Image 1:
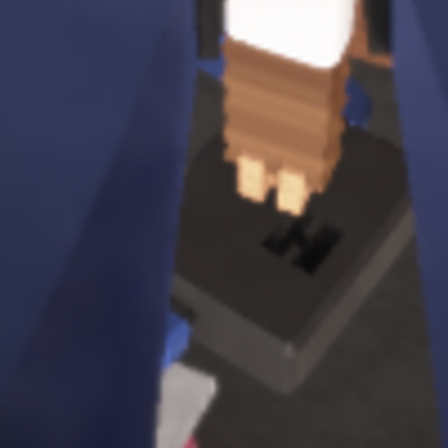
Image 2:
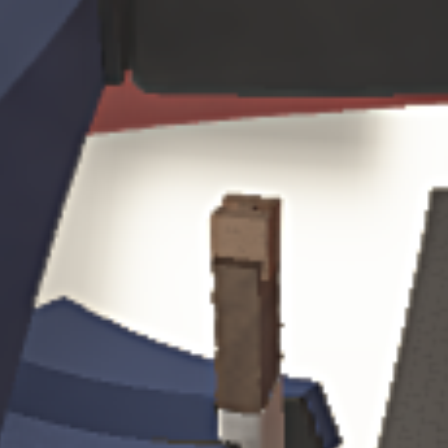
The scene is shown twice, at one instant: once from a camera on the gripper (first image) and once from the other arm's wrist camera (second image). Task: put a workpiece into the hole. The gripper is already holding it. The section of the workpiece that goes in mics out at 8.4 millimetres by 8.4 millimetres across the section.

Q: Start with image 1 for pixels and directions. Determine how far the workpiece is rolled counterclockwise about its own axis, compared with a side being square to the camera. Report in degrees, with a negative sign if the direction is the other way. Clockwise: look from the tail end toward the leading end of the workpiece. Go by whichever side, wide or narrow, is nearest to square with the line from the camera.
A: -20
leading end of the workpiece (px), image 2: [246, 206]
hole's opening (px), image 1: [303, 239]
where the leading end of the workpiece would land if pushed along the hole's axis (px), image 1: [278, 264]
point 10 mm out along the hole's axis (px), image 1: [305, 206]
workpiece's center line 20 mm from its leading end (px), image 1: [286, 93]
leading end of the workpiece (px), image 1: [281, 181]
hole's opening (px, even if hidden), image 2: [286, 44]
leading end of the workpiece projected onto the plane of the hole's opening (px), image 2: [243, 45]
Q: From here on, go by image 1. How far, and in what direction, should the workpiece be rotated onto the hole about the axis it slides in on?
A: 13 degrees clockwise
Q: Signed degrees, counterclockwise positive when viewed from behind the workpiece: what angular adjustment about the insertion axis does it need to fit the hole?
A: -13
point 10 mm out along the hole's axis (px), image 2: [287, 114]
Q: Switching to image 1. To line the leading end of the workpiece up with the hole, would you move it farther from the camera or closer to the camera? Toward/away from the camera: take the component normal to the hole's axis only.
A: farther
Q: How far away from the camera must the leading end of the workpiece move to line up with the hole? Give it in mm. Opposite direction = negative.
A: 5
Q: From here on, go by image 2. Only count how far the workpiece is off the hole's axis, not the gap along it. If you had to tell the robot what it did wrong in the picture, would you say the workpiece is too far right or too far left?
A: I'd say it's too far left.
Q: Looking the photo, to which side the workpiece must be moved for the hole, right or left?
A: Right
